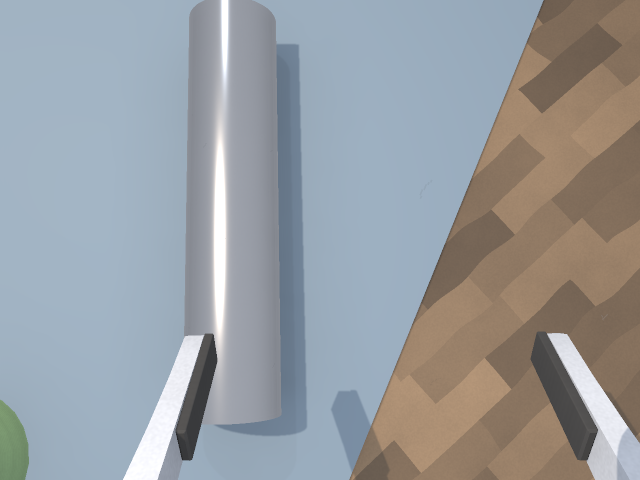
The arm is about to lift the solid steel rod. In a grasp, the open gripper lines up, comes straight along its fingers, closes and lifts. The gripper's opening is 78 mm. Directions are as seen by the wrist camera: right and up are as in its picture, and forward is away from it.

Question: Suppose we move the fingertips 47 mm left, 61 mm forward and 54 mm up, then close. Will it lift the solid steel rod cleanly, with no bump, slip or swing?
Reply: No.
